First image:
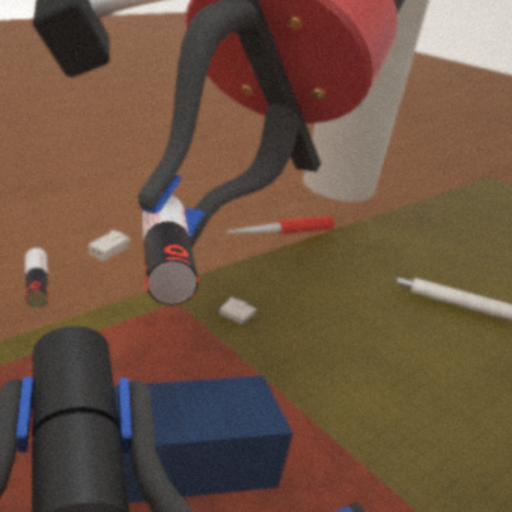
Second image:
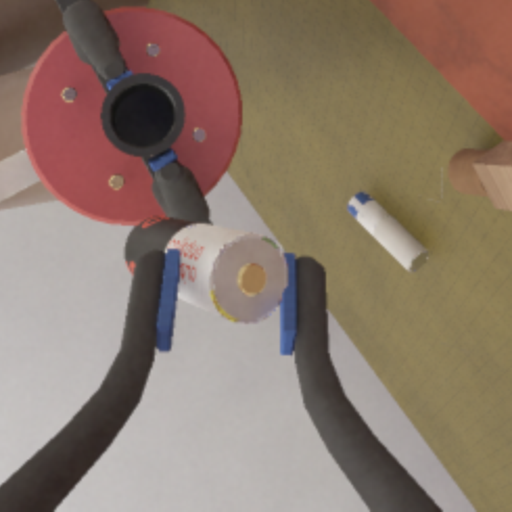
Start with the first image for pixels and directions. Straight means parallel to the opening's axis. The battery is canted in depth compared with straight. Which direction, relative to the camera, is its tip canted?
Toward the camera
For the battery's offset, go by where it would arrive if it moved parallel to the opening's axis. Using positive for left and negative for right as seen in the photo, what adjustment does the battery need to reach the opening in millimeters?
+29.1 mm
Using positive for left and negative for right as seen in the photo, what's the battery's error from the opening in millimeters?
-29.1 mm
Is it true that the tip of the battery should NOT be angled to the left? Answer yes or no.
yes
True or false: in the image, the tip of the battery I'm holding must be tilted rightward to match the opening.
True
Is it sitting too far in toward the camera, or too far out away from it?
Too far in toward the camera
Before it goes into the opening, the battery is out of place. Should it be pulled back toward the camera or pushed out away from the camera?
Pushed out
